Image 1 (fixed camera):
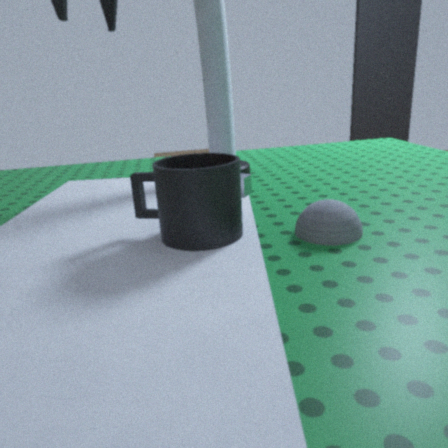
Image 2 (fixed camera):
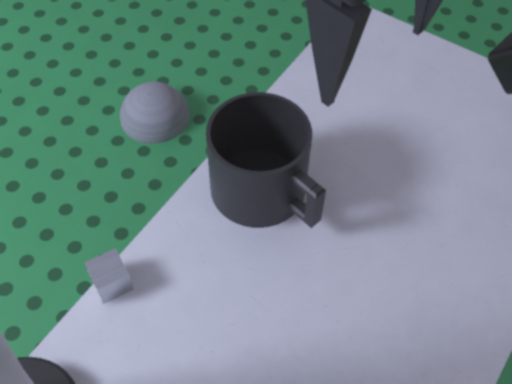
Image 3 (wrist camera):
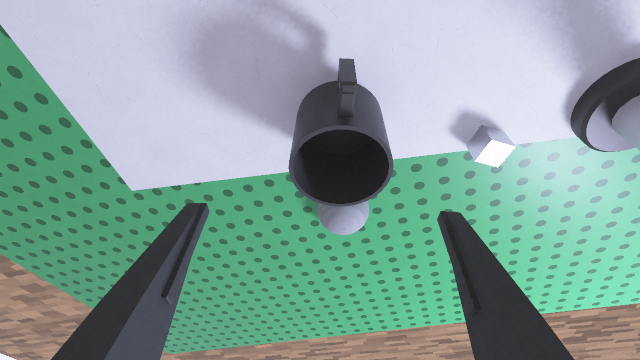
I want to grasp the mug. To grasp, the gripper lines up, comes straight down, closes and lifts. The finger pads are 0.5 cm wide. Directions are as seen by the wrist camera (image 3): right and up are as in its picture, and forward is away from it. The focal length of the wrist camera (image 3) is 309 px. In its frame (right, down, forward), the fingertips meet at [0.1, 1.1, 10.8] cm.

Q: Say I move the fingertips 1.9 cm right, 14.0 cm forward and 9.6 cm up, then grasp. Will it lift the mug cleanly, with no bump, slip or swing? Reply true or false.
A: true

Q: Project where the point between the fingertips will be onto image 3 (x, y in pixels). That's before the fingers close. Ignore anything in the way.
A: [344, 74]

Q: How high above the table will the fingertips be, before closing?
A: 3.5 cm

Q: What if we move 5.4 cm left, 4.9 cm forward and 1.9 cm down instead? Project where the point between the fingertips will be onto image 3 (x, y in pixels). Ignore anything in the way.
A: [215, 238]

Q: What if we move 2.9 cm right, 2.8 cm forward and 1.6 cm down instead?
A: [387, 240]

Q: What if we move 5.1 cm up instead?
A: [322, 65]

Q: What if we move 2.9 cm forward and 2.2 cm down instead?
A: [322, 253]
